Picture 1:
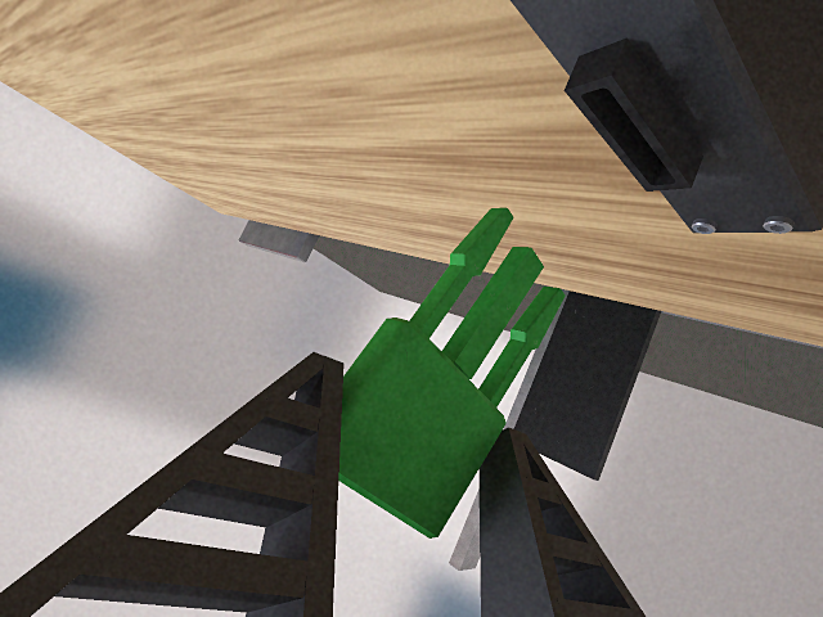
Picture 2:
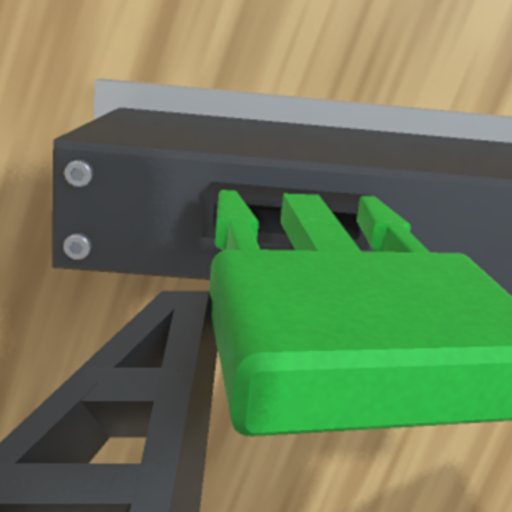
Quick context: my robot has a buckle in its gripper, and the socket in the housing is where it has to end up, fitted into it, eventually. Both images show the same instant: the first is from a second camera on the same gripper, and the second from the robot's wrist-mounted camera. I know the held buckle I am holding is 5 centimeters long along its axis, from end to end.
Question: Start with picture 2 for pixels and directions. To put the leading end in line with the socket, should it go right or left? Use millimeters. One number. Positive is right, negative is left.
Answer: -1.3

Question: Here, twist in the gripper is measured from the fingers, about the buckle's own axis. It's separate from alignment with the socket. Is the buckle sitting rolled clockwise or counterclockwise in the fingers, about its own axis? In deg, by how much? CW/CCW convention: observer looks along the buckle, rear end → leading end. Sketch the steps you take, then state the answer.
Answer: Across its leading end, its midline runs from (217, 204) to (374, 210)
Square in the fingers, that would run from (217, 214) to (375, 200)
So it's rolled about 7° clockwise
So: clockwise, 7 deg

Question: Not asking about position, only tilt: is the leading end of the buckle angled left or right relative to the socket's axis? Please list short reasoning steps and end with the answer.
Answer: Leading end at (298, 207)
30 mm back along its center line: (354, 294)
If it were straight, that would be at (284, 287)
The difference has a component of 70.3 px right
At about 9.41 px/mm, that's 70.3 / 9.41 = 7.5 mm
Its rear end leans asin(7.5 / 30) = 14° that way, so its leading end points left
So: left

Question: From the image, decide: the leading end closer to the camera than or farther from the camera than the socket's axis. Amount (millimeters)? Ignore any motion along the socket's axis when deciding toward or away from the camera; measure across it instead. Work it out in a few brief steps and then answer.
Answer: Picture 2: leading end at (298, 207), socket at (287, 221)
Picture 1: leading end at (529, 254), socket at (631, 142)
Let g be the gap along the axis, d the offset away from picture 2's camera, and s the offset to the right in picture 2
s ≈ 1.3 mm
In picture 2 it looks -2.3 mm out along the axis: 0.3 g + 0.95 d - 0.02 s = -2.3
In picture 1 it looks 22.1 mm out along the axis: 0.83 g - 0.3 d - 0.48 s = 22.1
Solving: g = 23.8 mm, d = -9.9 mm
So: closer, 9.9 mm

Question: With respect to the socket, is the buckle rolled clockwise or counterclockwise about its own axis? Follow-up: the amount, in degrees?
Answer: clockwise, 1 deg

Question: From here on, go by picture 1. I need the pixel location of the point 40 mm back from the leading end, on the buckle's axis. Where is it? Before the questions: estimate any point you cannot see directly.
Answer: (404, 443)

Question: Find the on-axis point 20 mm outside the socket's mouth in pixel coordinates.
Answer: (590, 243)

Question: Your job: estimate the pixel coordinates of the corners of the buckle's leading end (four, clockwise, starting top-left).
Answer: (489, 208), (507, 207), (566, 296), (548, 294)

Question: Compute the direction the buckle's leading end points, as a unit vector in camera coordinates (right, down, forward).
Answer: [0.56, -0.77, 0.28]

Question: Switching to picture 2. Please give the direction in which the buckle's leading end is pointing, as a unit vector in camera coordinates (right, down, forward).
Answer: [-0.28, -0.24, 0.93]

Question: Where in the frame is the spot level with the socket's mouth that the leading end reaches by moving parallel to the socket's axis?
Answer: (305, 170)

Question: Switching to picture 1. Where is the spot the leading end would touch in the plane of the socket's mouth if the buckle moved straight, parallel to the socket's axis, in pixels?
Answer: (576, 142)
